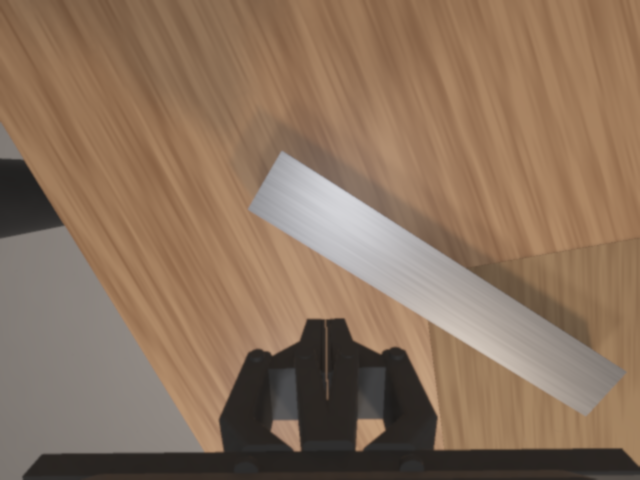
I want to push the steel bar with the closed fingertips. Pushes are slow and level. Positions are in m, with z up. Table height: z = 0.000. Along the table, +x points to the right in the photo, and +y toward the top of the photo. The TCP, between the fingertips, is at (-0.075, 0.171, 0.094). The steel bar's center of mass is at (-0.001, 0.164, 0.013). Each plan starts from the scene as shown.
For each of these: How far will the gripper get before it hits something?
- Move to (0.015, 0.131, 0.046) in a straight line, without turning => All the way
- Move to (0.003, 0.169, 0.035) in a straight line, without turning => All the way
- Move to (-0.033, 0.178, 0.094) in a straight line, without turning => All the way
